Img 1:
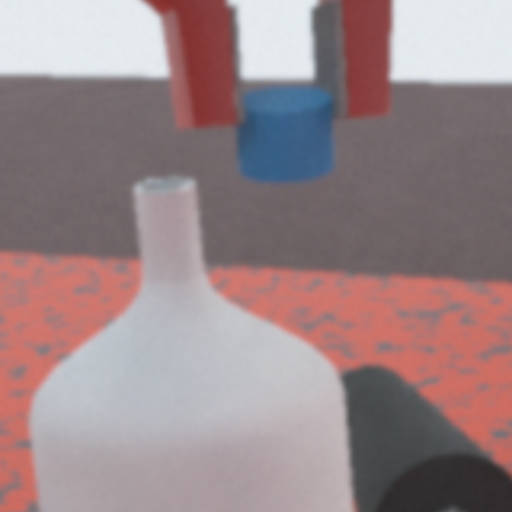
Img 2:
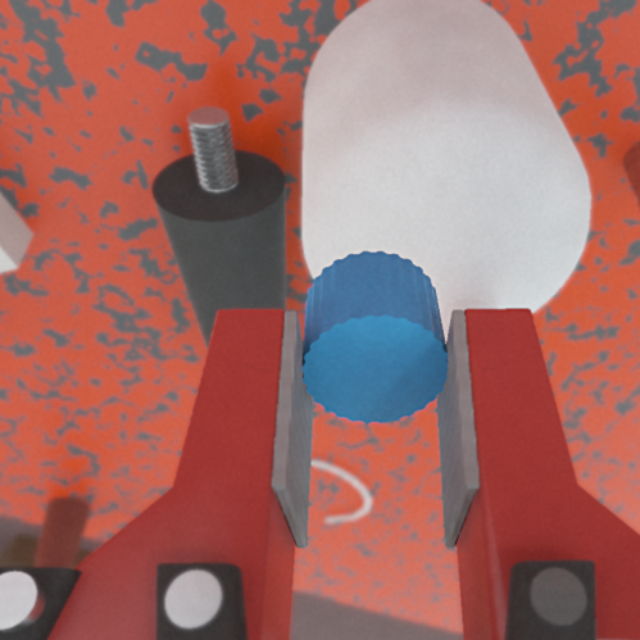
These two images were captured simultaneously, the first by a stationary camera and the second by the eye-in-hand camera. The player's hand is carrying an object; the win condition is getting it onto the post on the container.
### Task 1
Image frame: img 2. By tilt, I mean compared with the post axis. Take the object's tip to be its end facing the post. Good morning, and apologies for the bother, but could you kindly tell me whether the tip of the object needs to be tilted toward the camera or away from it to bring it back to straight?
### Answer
Toward
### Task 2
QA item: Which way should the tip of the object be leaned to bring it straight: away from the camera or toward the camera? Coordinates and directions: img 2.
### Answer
The tip should be leaned 6° toward the camera.
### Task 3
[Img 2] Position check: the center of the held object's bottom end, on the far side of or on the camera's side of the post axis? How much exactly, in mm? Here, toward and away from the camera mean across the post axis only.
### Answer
29.3 mm to the camera's side
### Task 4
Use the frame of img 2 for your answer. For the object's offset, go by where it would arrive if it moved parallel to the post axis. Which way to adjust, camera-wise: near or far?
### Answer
Far.
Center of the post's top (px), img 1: (164, 185)
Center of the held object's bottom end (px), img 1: (286, 168)
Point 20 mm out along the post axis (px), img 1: (154, 80)
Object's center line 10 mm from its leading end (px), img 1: (284, 114)
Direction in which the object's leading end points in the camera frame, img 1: [0.05, 0.92, 0.39]
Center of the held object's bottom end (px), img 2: (371, 307)
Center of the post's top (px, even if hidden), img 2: (481, 392)
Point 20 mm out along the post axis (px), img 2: (504, 495)
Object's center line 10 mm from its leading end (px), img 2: (375, 357)
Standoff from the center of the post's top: 6.2 mm
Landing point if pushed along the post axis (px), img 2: (369, 276)
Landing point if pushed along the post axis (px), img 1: (289, 202)
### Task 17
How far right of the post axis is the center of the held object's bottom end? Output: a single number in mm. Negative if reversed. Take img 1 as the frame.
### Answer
22.5
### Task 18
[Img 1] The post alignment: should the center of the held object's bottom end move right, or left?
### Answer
Left
